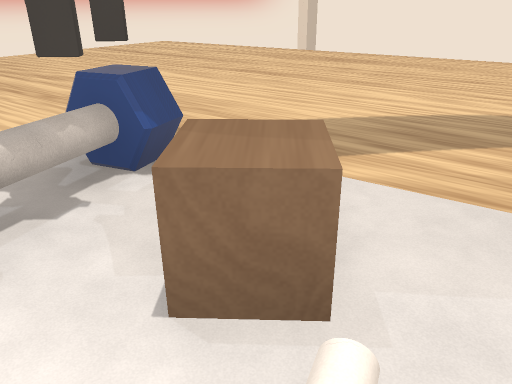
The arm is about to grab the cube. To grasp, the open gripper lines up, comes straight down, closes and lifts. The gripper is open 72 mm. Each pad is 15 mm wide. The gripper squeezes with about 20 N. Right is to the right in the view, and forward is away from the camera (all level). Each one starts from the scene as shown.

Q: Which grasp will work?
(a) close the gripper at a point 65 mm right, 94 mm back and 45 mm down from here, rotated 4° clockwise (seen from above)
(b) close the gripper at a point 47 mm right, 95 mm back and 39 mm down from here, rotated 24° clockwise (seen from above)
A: (a)
